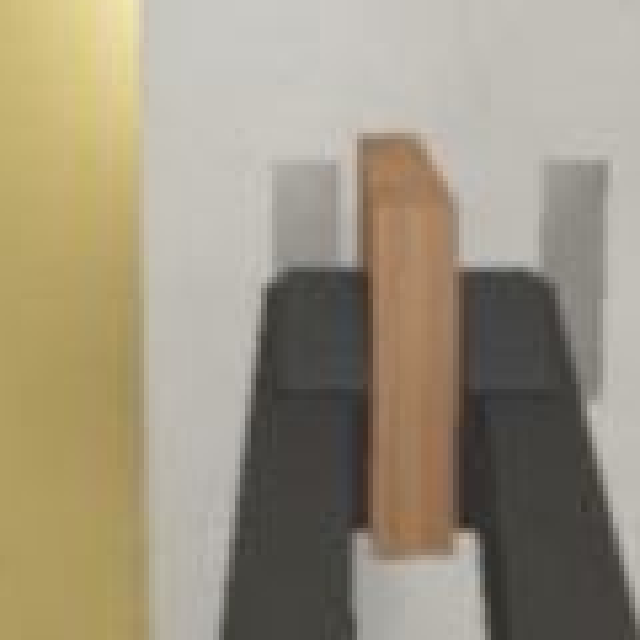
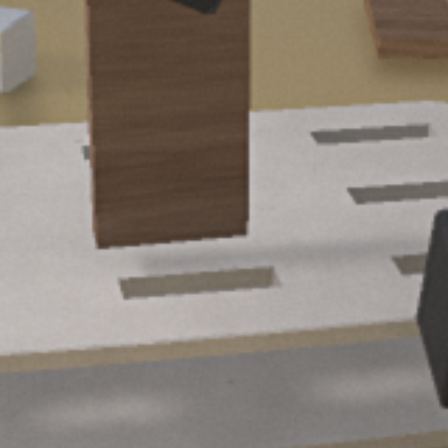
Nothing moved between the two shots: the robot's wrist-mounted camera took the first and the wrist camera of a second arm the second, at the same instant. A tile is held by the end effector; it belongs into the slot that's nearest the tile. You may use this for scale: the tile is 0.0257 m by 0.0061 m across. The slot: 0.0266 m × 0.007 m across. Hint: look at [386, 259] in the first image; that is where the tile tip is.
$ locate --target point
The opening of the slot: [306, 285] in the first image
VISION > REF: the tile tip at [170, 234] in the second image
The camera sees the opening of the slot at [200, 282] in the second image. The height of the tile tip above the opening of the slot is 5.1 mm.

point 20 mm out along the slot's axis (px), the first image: [307, 325]
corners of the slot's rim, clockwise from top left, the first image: [272, 159], [340, 159], [339, 408], [273, 408]
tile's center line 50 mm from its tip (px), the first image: [410, 364]
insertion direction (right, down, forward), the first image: [-0.01, -0.15, 0.99]
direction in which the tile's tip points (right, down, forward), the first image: [0.00, -0.13, 0.99]
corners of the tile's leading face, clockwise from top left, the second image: [92, 233], [240, 220], [248, 236], [97, 250]
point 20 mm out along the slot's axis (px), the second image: [201, 173]
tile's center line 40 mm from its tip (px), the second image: [166, 10]
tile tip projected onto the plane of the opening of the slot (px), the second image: [170, 261]
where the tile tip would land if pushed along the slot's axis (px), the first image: [383, 250]
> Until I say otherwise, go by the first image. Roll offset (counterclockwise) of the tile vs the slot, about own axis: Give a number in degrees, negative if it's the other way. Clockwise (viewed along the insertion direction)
0
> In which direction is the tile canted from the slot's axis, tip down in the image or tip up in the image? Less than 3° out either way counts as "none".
none
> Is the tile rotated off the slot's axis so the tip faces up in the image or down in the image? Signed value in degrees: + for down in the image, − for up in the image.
1
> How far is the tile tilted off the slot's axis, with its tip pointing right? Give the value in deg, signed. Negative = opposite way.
1
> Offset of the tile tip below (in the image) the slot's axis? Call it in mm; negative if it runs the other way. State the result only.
-4
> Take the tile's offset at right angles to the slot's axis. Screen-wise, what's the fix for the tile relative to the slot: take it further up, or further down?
Take it further down on the screen.
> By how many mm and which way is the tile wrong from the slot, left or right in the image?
8 mm right
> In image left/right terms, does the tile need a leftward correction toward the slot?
Yes
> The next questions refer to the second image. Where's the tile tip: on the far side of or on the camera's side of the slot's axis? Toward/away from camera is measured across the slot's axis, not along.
far side
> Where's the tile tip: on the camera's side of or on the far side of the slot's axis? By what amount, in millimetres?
far side, 7 mm
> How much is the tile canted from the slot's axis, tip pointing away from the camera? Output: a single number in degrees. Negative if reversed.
1
